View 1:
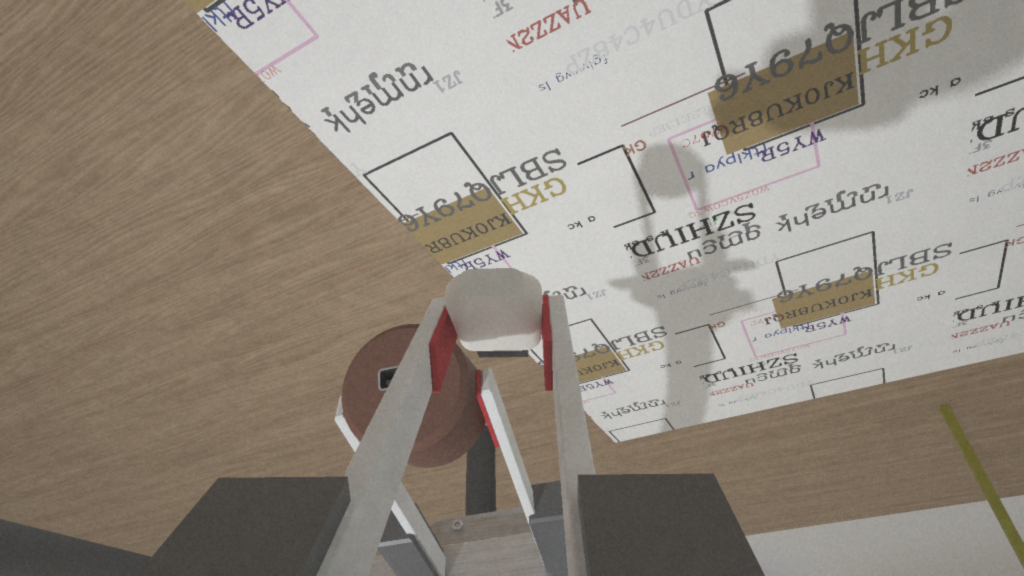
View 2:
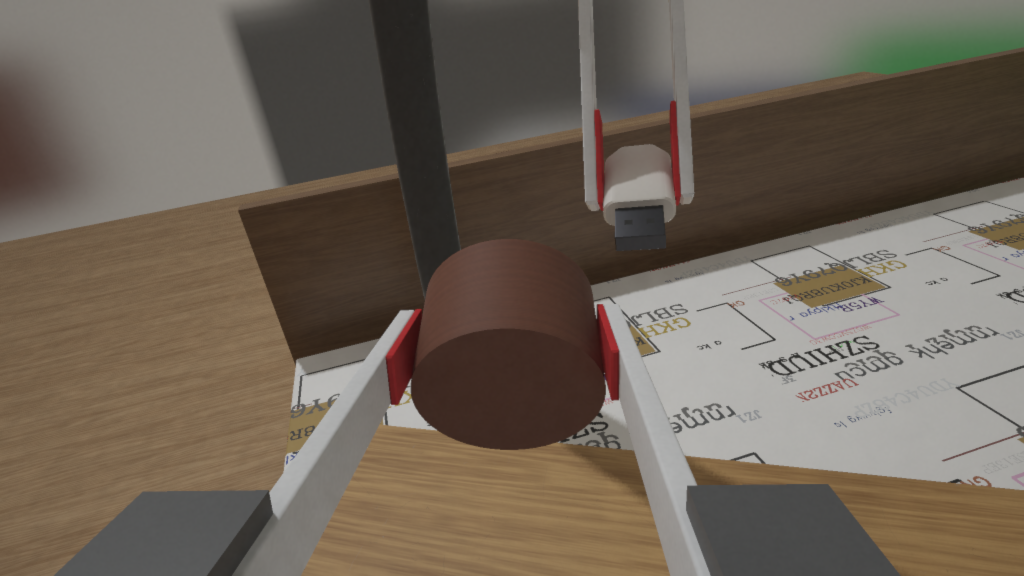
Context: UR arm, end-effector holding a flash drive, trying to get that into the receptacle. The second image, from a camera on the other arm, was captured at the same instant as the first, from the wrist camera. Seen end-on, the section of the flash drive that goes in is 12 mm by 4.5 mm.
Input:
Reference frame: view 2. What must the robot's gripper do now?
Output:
Tilt the flash drive's tail end 8 degrees to the left, pivoting on its tip. Turn it 8 degrees anticlockwise, as seen from its tail end. Shift the flash drive 32 mm to the left. Then slide it straight in.
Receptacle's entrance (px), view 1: [402, 375]
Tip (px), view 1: [503, 348]
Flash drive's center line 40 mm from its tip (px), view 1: [490, 282]
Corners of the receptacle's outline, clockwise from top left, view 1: [379, 371], [423, 362], [424, 380], [380, 389]
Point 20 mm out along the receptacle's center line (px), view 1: [373, 353]
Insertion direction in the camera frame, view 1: [0.18, 0.42, 0.89]
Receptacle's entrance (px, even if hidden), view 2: [510, 306]
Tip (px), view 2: [640, 243]
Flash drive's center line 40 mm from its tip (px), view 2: [637, 154]
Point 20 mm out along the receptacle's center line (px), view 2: [511, 251]
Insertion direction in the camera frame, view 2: [-0.01, 0.66, -0.75]
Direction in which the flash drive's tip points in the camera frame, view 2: [-0.14, 0.70, -0.70]
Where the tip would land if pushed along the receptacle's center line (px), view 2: [652, 289]
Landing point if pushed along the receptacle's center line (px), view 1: [515, 368]
